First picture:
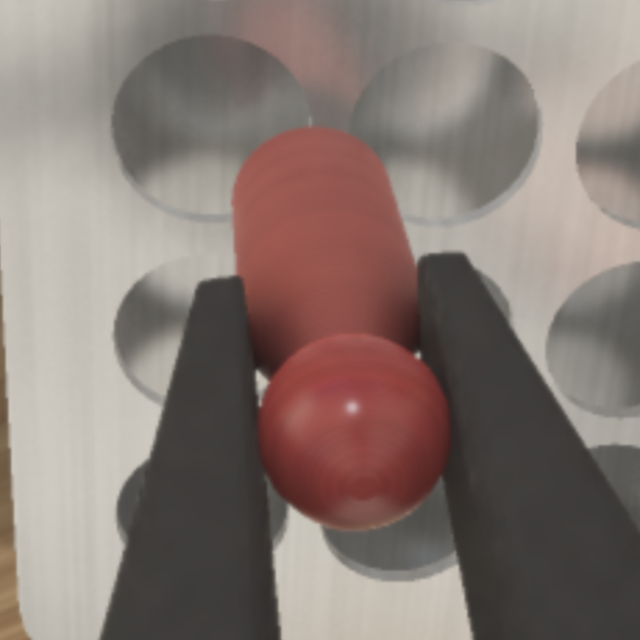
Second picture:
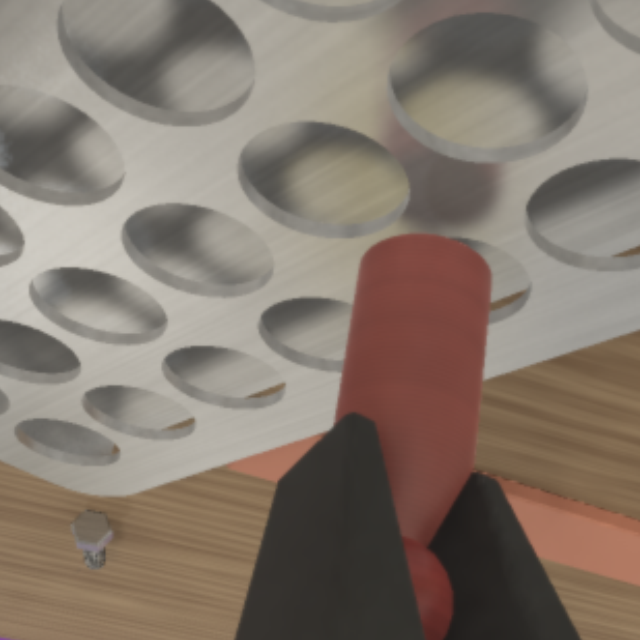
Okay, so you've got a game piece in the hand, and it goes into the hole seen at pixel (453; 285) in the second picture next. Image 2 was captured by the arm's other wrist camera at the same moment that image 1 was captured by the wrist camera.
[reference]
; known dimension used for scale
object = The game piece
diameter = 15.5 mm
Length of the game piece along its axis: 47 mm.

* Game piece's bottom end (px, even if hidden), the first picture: (311, 199)
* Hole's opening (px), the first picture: (211, 132)
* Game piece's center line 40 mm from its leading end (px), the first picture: (353, 430)
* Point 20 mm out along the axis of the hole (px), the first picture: (214, 218)
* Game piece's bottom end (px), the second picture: (425, 272)
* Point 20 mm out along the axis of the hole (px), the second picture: (437, 424)
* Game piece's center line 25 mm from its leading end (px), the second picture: (400, 466)
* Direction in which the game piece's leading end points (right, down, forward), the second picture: [0.13, -0.90, 0.42]
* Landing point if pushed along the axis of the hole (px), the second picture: (430, 232)
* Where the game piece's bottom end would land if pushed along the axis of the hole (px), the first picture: (307, 176)
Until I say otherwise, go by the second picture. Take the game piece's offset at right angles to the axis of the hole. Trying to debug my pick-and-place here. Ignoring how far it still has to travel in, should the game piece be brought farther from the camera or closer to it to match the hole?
Farther
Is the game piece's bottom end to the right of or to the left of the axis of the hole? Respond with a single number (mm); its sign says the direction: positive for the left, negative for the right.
3.5
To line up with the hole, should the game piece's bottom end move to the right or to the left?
Right
